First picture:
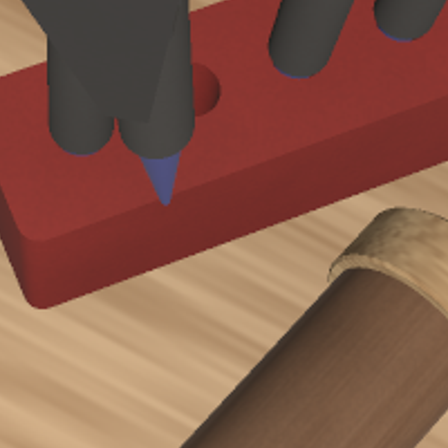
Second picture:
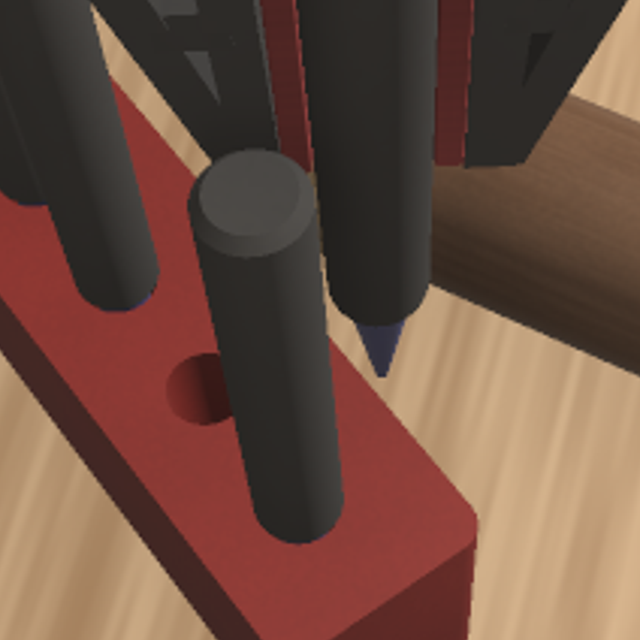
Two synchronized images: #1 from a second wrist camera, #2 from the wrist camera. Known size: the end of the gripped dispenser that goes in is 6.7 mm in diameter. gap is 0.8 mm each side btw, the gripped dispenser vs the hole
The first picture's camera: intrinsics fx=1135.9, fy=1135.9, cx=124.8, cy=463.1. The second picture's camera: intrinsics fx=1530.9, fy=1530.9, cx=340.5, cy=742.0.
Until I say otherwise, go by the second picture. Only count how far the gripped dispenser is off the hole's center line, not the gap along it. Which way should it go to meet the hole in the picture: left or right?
Left
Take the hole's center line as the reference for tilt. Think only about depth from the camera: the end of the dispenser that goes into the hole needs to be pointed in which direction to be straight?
Toward the camera
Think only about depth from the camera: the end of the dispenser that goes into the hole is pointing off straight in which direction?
Away from the camera
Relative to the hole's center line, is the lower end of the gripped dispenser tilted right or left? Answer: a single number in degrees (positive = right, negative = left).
0.9
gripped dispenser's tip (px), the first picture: (165, 200)
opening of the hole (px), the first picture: (191, 89)
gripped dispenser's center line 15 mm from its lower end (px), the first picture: (159, 145)
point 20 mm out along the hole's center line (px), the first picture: (209, 4)
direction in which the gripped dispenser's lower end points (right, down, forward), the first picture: [0.09, 0.22, 0.97]
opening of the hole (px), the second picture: (206, 388)
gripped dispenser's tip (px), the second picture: (381, 371)
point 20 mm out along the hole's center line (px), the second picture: (177, 270)
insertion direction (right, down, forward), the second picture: [0.05, 0.31, 0.95]
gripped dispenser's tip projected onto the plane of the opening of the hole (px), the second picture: (382, 382)
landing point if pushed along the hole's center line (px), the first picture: (164, 206)
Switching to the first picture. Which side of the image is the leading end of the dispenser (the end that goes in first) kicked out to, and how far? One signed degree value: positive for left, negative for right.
-8.2°
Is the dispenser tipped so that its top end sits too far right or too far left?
left
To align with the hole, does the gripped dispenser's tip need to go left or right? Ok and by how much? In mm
0.2 mm right
